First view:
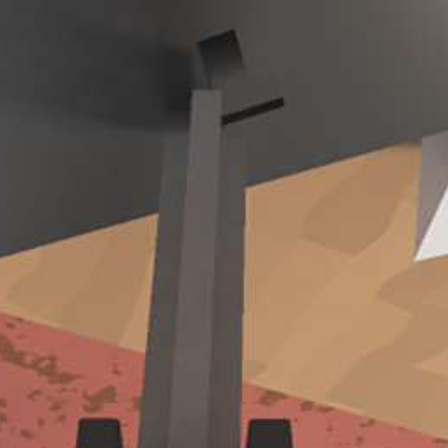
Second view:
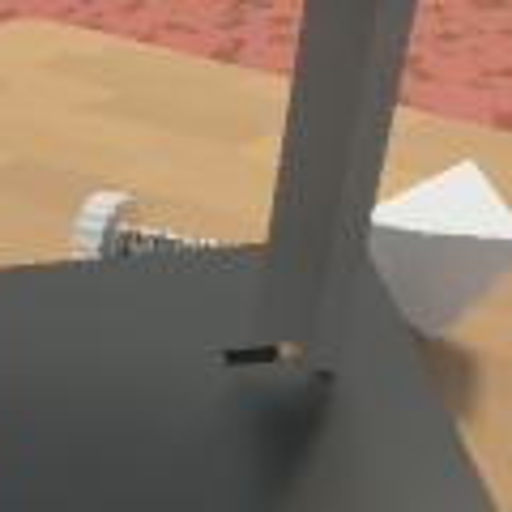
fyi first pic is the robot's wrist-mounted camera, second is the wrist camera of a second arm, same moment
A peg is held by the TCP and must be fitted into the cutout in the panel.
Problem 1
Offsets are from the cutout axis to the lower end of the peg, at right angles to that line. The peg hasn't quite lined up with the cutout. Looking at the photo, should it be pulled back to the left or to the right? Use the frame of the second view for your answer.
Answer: It should be pulled back to the left.
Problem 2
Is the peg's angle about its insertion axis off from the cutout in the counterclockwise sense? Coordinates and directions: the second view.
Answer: No.
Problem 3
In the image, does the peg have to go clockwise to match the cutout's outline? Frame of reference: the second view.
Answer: No.
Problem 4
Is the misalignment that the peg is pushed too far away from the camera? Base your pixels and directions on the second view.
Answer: No
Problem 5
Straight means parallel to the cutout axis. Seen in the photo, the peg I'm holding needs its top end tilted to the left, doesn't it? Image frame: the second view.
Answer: Yes
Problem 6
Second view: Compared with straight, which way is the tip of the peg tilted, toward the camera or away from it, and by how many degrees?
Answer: Away from the camera, 4°
